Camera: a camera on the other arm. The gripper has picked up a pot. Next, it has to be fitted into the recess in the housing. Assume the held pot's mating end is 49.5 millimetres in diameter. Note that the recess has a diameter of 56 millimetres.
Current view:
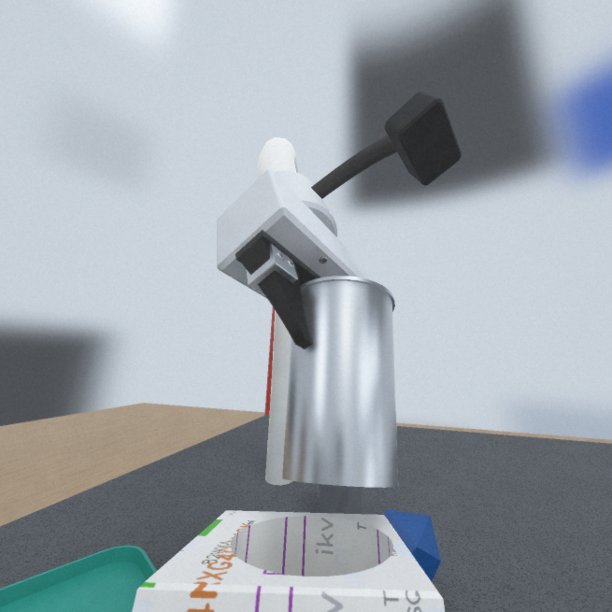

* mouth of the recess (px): [312, 538]
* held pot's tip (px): [339, 481]
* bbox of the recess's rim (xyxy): [231, 515, 393, 576]
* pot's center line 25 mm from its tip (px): [340, 418]
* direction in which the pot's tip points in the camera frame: [-0.05, 0.84, -0.53]
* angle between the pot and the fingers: 23°
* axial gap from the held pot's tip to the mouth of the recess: 0.014 m
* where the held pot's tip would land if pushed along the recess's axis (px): [339, 523]
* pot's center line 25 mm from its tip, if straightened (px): [338, 417]
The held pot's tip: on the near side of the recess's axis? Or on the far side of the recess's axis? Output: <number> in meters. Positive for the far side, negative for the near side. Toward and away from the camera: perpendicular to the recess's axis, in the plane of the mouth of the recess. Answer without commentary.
0.018
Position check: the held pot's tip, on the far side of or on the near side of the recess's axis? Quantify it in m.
0.018 m to the far side
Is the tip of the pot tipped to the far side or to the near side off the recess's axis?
near side
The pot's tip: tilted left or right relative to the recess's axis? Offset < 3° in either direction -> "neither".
neither
